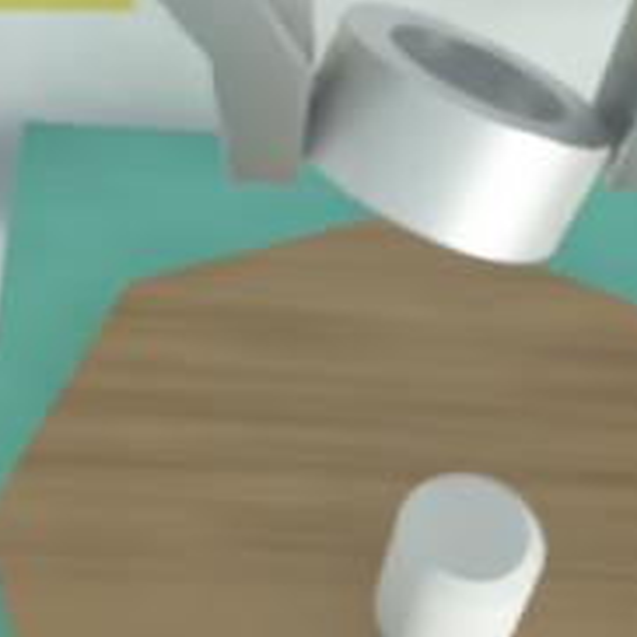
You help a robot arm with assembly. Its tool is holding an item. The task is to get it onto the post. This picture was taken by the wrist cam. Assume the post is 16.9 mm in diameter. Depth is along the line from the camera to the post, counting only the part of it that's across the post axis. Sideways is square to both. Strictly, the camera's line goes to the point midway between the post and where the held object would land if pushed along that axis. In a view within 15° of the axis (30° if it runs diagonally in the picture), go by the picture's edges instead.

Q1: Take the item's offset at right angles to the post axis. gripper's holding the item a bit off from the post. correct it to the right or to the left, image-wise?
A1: to the right
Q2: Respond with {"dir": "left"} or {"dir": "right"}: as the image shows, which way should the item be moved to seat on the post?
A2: {"dir": "right"}
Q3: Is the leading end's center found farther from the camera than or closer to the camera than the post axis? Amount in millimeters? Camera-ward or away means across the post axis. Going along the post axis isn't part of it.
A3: Farther, 7.4 mm
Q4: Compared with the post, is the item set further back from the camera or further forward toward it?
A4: Further back
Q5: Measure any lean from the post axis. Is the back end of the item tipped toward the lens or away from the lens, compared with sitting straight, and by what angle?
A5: Away from the lens, 31°
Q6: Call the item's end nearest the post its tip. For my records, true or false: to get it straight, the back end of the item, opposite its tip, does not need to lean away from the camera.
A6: True
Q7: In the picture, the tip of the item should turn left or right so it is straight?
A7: right
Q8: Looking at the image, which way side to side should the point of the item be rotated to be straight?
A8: Right
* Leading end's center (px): (422, 183)
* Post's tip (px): (472, 530)
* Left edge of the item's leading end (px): (294, 118)
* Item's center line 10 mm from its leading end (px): (468, 93)
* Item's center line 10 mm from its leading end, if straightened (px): (438, 113)
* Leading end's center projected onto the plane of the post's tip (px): (361, 435)
